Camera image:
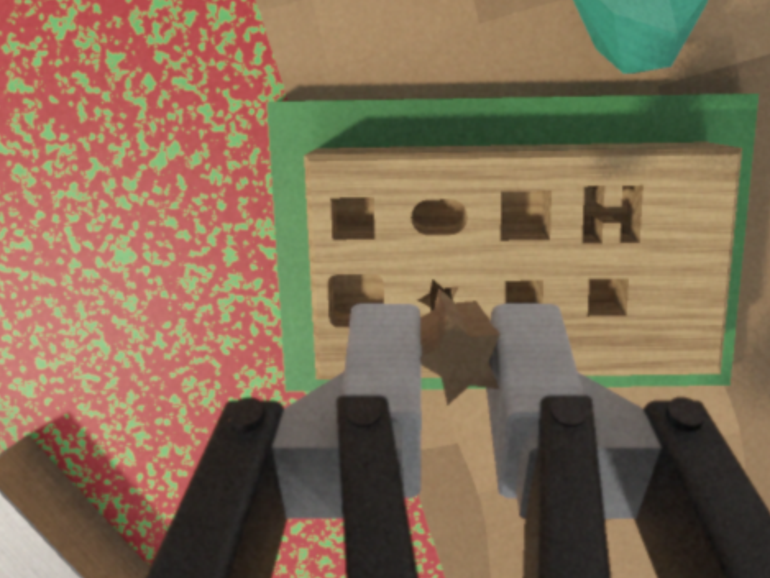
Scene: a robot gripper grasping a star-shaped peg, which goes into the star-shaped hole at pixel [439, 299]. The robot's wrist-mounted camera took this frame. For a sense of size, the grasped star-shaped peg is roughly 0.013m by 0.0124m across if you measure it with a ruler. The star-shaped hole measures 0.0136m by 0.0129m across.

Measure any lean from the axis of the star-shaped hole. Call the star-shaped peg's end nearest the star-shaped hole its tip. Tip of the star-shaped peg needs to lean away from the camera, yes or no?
No
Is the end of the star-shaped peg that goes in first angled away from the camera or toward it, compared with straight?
away
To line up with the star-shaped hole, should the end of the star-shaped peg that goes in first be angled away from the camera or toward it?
toward
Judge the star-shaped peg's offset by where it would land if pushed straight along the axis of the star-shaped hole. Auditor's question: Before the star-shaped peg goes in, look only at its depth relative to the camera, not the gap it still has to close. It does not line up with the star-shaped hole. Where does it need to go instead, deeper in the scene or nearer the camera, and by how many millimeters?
Deeper in the scene, 14.8 mm
